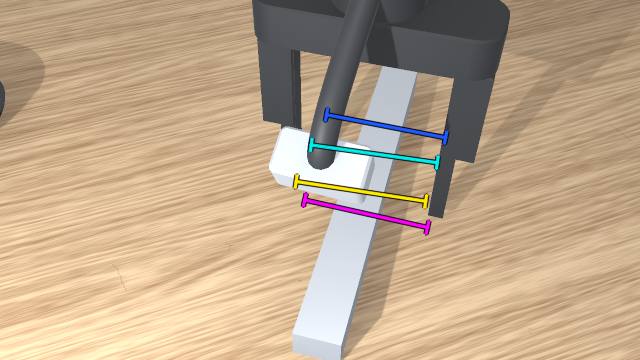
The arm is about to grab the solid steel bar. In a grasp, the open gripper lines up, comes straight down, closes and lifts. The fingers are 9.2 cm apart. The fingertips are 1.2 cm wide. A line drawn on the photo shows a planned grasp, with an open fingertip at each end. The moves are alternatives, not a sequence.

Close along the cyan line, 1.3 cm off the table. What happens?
It swings in the fingers, since they grip too far from its center of mass.

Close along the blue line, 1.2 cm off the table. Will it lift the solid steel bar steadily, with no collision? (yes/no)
no
